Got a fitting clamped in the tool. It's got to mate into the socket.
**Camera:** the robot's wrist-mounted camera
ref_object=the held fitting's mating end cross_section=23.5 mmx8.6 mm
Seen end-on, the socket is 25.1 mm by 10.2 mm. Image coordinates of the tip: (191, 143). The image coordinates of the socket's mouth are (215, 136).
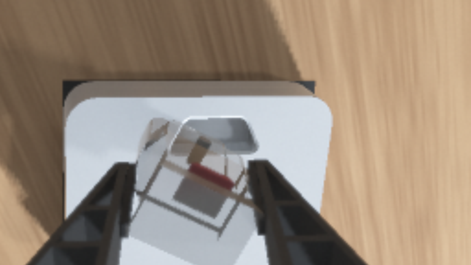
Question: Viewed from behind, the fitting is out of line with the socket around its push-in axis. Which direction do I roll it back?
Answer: Counterclockwise
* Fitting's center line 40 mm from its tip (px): (193, 207)
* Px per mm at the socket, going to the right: 3.4

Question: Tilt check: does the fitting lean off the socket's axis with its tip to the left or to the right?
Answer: Right
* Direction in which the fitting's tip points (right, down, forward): [-0.03, -0.33, 0.94]
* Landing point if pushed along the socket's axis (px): (186, 135)

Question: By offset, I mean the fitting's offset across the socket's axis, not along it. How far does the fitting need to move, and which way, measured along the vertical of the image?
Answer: 1 mm toward the bottom

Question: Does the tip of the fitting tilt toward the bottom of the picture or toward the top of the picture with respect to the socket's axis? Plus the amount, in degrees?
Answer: Down, 2°

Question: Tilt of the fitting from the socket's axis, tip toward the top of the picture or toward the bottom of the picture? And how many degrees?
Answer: Down, 2°
